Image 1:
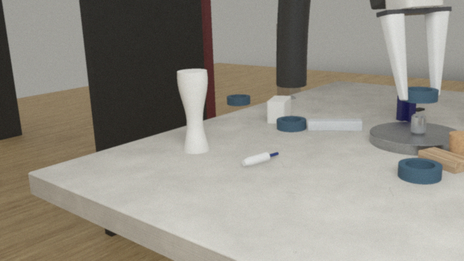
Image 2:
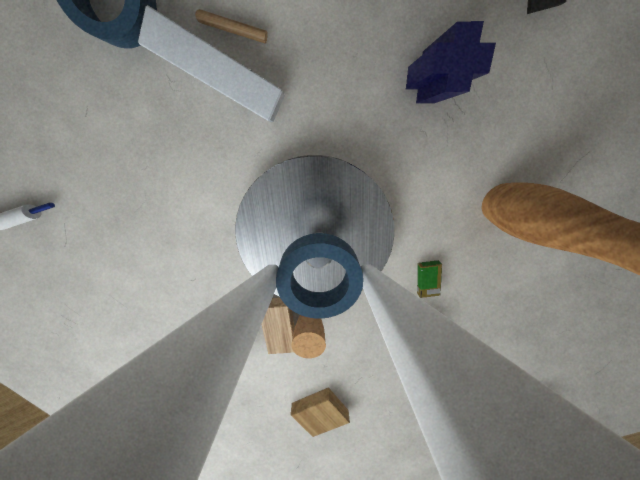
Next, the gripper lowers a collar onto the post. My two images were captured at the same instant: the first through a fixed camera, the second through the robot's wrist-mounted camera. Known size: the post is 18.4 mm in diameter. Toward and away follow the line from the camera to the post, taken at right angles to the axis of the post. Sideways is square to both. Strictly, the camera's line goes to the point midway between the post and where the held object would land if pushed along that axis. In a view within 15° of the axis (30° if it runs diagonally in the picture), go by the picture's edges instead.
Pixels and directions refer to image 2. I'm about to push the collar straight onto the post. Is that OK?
Yes. It's lined up and straight, so push it straight on.
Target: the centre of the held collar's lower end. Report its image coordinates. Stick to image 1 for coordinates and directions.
(419, 100)
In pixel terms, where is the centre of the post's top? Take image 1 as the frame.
(419, 114)
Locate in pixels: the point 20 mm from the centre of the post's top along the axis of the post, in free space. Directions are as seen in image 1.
(420, 99)
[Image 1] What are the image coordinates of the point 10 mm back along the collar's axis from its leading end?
(419, 92)
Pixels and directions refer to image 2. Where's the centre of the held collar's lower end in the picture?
(319, 269)
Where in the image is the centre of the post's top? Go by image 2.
(318, 257)
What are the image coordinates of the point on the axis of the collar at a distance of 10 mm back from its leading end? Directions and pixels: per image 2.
(319, 279)
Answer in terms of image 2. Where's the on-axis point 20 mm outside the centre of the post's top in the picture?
(318, 273)
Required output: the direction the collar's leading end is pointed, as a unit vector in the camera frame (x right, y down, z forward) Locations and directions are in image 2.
[-0.02, -0.38, 0.92]
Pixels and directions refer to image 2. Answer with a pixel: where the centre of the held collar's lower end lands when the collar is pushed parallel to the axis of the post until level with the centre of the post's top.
(319, 254)
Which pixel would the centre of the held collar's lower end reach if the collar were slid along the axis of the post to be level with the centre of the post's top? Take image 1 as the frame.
(418, 114)
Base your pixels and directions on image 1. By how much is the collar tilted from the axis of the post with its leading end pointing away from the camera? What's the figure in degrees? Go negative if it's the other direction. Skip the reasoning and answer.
-0.4
